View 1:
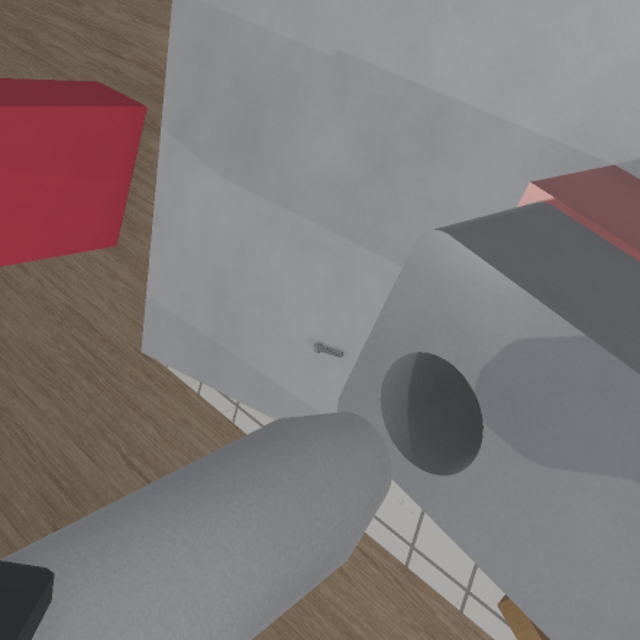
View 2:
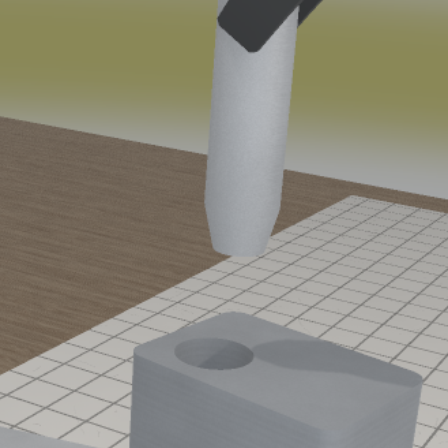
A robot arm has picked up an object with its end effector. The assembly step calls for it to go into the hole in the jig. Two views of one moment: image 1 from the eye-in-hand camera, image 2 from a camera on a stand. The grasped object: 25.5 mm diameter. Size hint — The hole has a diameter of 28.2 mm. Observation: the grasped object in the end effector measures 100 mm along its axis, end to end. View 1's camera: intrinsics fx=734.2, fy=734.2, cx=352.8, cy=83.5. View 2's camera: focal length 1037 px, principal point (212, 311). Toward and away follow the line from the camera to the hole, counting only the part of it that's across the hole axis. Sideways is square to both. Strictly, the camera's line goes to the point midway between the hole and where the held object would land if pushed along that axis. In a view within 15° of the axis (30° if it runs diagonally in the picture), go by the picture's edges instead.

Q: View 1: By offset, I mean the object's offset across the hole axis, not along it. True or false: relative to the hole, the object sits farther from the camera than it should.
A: False
